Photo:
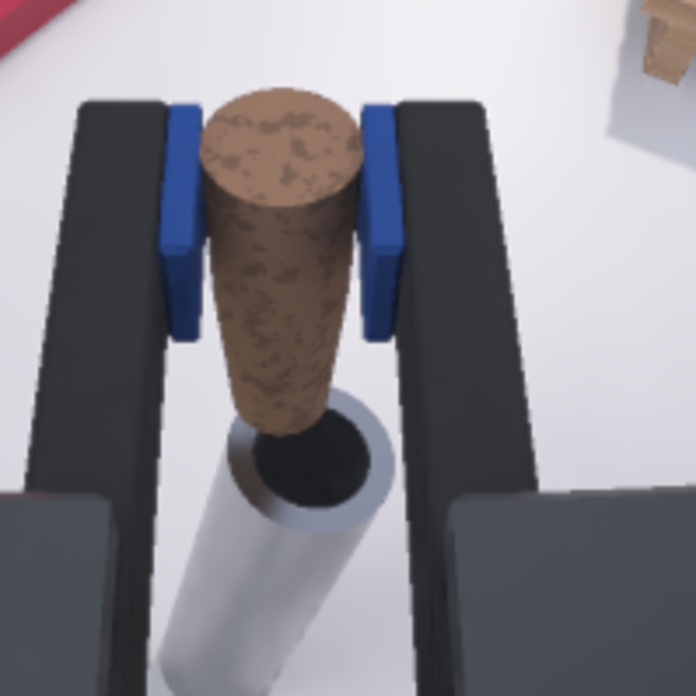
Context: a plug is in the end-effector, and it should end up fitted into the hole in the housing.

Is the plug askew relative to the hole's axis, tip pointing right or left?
Right

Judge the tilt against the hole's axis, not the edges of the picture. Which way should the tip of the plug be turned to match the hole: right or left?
Left
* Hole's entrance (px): [312, 454]
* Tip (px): [280, 393]
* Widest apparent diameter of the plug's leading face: 96 px
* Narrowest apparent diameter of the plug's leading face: 80 px
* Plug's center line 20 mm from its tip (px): [281, 263]
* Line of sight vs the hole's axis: 30 degrees
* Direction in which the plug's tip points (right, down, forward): [-0.01, 0.68, 0.74]
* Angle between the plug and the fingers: 90 degrees
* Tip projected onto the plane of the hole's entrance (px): [264, 436]
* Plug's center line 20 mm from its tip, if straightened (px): [323, 273]
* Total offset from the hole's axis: 0.52 cm
